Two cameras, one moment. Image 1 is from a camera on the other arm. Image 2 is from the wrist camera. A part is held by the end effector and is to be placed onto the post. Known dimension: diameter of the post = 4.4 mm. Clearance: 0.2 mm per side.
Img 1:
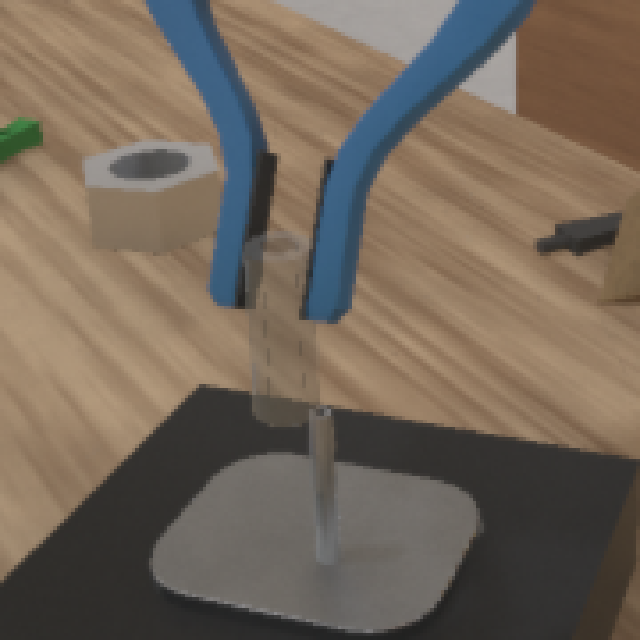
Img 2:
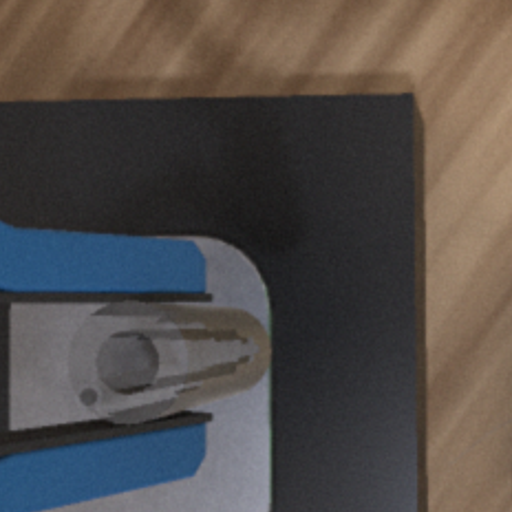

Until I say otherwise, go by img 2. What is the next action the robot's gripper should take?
Move the part 2 mm toward the bottom of the picture and 22 mm to the far side. Then push it straight on.
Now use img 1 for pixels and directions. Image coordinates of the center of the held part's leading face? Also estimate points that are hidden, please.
(287,410)
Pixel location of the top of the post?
(319,412)
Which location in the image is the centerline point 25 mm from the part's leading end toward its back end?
(278,253)
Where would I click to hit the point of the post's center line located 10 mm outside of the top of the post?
(316,358)
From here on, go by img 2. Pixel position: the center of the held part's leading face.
(227,351)
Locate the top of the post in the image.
(88,396)
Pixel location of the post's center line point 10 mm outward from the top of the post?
(48,406)
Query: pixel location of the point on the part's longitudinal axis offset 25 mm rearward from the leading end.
(133,361)
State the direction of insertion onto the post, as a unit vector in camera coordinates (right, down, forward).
[0.05, 0.01, 1.00]
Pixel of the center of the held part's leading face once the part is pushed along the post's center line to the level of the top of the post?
(263,344)
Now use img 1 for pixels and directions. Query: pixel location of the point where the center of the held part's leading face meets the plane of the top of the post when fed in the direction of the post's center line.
(294,497)
